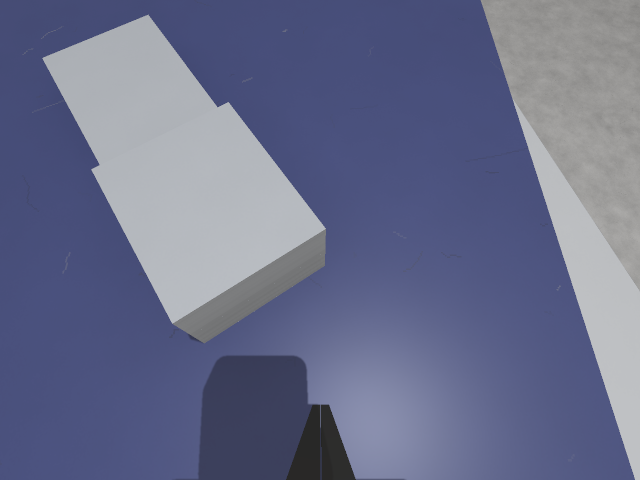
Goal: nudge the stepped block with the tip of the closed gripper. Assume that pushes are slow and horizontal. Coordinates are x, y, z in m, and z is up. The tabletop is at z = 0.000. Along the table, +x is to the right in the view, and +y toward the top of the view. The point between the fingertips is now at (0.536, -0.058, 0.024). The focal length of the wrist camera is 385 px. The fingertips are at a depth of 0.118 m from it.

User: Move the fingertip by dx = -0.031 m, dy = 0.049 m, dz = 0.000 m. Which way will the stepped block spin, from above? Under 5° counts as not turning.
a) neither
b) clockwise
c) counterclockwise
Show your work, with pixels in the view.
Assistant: The push goes from (320, 415) to (234, 264).
In the view, it goes mostly up.
The center of mass is at (183, 170). Projected to the push's height, it's at (175, 155).
The push's line passes through the center of mass.
Pushing up, through the center of mass, slides it with almost no turn.
Answer: a

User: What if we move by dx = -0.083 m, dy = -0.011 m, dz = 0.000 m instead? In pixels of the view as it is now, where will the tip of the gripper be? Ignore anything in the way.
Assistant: (39, 456)
